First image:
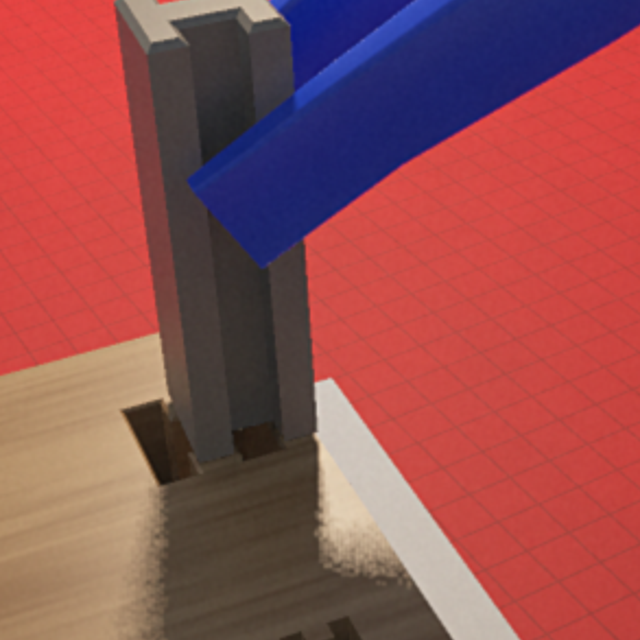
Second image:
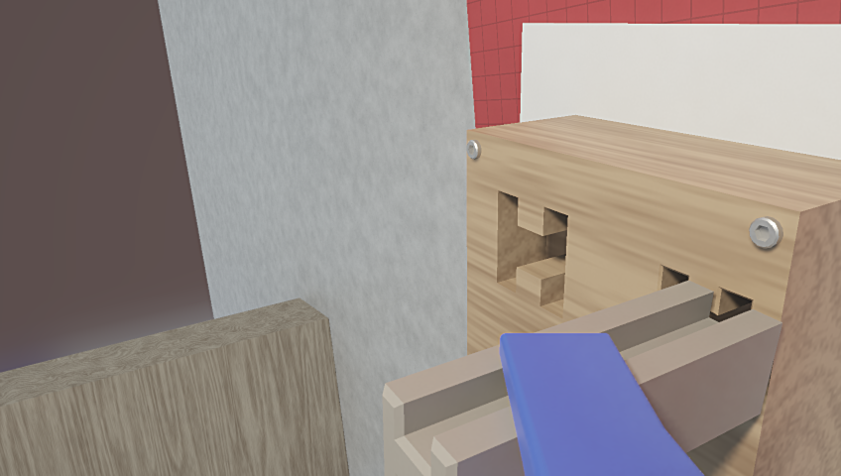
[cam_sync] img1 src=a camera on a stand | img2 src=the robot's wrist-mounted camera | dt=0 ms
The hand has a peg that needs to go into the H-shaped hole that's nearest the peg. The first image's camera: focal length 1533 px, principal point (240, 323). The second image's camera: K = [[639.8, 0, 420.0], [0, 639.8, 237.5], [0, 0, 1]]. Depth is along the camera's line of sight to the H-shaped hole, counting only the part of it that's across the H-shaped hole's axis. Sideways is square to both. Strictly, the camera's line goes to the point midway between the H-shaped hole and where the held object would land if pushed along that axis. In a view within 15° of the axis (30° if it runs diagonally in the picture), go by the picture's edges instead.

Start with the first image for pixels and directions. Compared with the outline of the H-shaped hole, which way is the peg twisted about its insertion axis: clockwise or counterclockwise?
It's twisted clockwise.
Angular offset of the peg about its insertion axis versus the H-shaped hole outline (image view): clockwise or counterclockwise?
clockwise
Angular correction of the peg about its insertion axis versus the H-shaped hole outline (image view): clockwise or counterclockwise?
counterclockwise
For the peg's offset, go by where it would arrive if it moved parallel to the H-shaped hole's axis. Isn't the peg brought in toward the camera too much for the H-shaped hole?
No
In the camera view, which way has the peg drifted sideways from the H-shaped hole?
To the right
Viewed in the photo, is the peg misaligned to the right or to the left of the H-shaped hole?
Right
